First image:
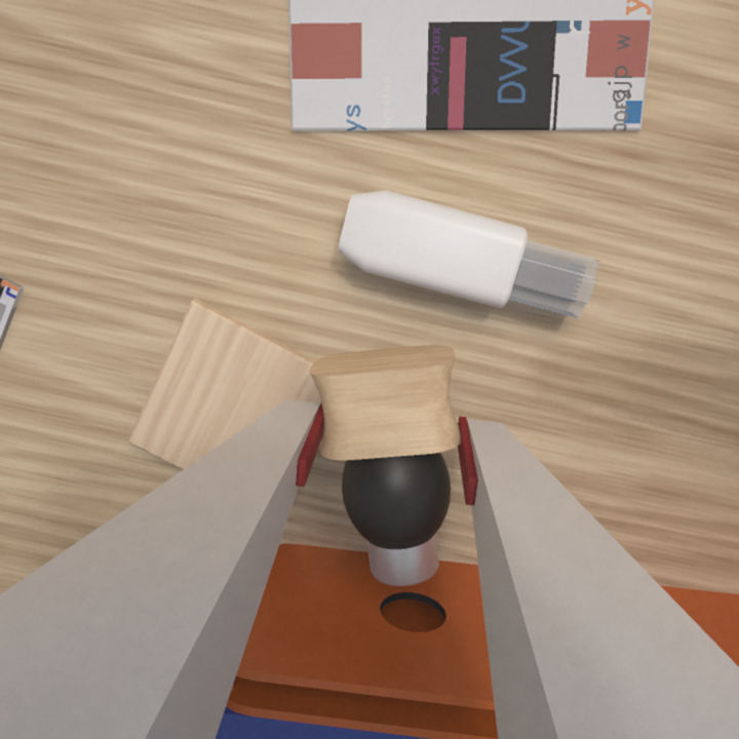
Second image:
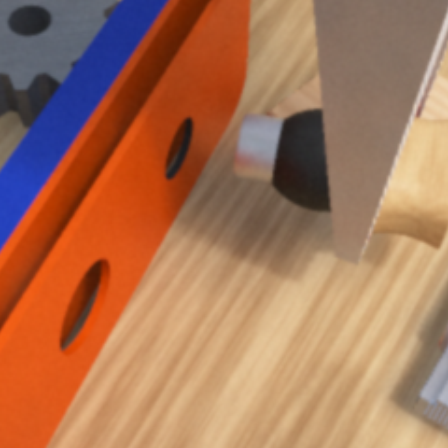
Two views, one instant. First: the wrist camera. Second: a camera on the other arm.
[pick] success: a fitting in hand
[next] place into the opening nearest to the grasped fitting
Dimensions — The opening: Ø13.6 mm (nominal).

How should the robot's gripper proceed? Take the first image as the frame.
Tilt the fitting's back end 11° right, pivoting on its leading end. Move the fitting 3 mm right and 4 mm away from the camera. Then slide it straight in.
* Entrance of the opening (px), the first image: x=413, y=611
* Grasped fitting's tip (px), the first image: x=404, y=567
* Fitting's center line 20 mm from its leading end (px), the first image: x=394, y=471
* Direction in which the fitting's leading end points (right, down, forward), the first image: [0.11, 0.96, 0.24]
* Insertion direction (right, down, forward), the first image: [-0.09, 0.96, 0.26]
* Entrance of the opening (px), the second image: x=179, y=148
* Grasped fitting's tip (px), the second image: x=240, y=145
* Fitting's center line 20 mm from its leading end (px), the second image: x=339, y=163
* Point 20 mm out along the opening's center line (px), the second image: x=270, y=181
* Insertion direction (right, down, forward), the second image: [-0.91, -0.34, 0.22]
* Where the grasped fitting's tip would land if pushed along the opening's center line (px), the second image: x=184, y=125
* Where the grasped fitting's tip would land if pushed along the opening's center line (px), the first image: x=398, y=622
